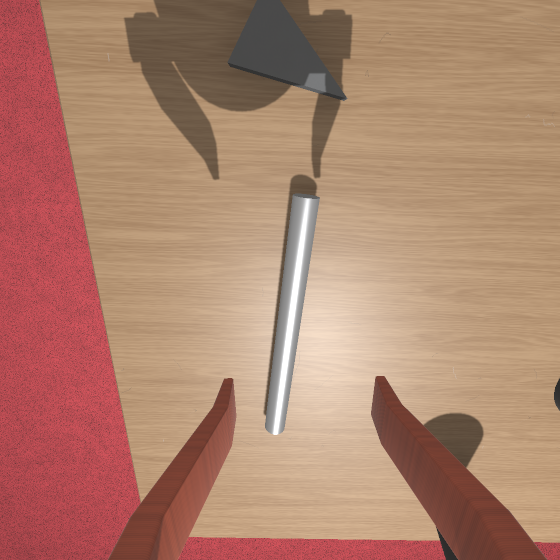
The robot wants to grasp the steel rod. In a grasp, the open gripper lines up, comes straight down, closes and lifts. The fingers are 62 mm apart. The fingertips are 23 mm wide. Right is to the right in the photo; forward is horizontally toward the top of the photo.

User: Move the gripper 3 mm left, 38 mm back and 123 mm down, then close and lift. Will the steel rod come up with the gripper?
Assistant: Yes

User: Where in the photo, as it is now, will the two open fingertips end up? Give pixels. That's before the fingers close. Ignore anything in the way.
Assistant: (251, 327) and (325, 326)

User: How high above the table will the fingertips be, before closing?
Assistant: 6 mm
